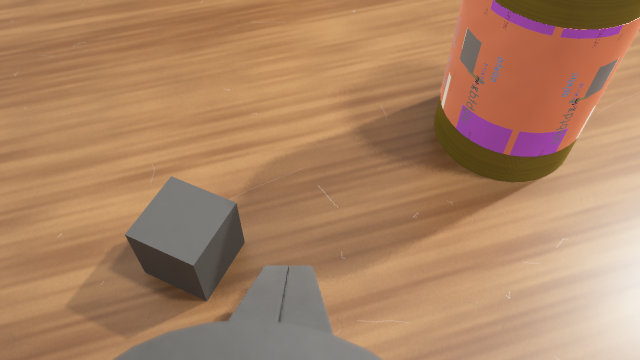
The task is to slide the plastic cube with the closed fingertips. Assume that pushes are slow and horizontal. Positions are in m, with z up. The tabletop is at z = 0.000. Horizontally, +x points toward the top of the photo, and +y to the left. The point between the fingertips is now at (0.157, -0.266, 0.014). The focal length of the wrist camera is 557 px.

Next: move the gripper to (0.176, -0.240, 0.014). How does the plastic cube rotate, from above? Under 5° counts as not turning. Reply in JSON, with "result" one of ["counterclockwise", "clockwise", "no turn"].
{"result": "counterclockwise"}
